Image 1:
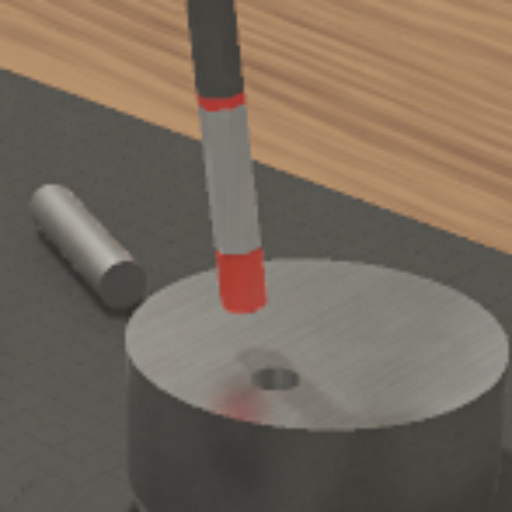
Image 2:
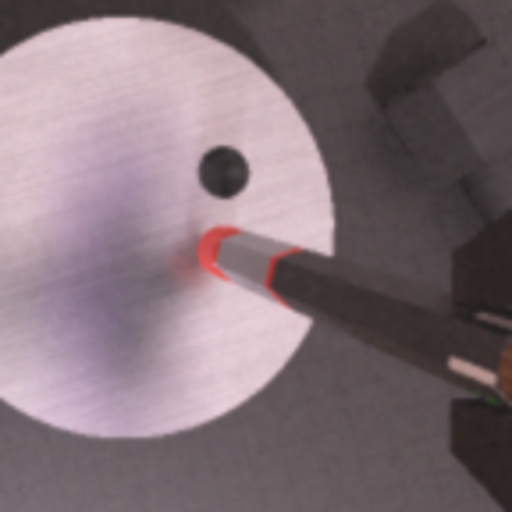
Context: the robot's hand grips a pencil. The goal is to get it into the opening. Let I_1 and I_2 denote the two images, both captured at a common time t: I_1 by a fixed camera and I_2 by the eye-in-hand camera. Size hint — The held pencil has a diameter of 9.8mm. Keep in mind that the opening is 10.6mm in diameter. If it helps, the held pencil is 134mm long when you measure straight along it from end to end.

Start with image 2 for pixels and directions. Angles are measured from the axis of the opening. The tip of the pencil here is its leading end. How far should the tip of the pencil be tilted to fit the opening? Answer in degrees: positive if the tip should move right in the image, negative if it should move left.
+4°
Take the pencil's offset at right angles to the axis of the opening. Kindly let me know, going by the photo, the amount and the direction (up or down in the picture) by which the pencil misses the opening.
Down, 15.8 mm
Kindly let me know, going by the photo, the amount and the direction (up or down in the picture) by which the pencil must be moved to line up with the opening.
Up, 15.8 mm
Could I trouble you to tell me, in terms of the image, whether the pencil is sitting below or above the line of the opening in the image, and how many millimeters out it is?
Below, 15.8 mm
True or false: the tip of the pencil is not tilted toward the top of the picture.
False
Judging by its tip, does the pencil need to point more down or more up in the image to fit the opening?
down
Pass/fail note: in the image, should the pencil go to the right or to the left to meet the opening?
To the right
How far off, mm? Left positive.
2.4 mm
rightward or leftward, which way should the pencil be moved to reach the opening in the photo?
rightward
